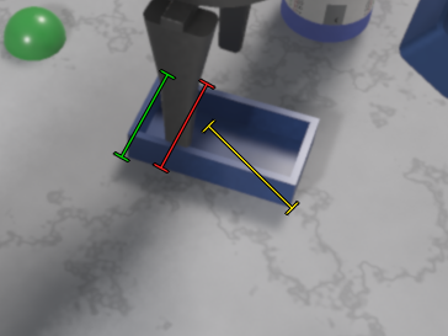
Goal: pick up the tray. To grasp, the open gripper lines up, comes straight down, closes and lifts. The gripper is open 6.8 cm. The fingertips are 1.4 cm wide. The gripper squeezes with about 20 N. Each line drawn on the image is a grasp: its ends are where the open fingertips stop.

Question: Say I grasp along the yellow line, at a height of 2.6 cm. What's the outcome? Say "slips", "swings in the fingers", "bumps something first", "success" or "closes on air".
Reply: closes on air
